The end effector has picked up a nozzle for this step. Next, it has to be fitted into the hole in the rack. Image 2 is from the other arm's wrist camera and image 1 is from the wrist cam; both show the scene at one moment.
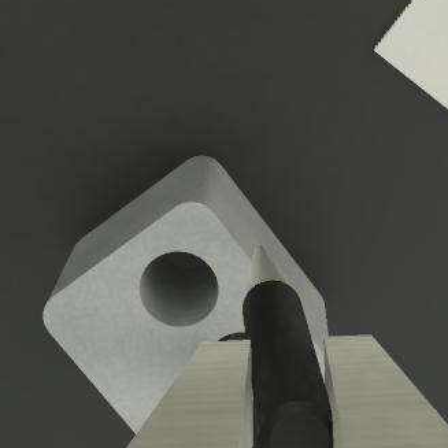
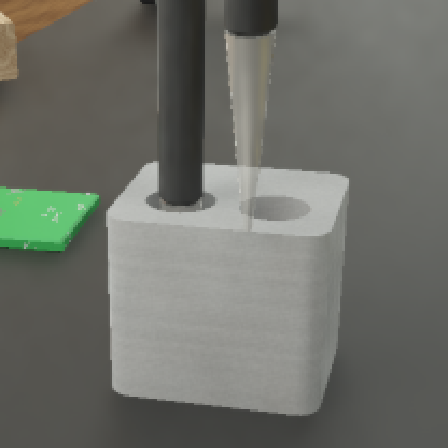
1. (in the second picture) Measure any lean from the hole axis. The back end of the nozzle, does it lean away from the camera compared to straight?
No
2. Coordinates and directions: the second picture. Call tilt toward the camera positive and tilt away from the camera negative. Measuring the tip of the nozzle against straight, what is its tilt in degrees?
-4°
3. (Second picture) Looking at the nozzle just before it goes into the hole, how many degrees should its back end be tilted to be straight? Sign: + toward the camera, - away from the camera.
-4°
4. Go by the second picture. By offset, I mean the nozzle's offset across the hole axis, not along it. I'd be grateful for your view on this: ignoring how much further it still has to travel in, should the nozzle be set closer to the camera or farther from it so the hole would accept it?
farther
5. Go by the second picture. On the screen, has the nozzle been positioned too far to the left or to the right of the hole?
It has been positioned too far to the left.
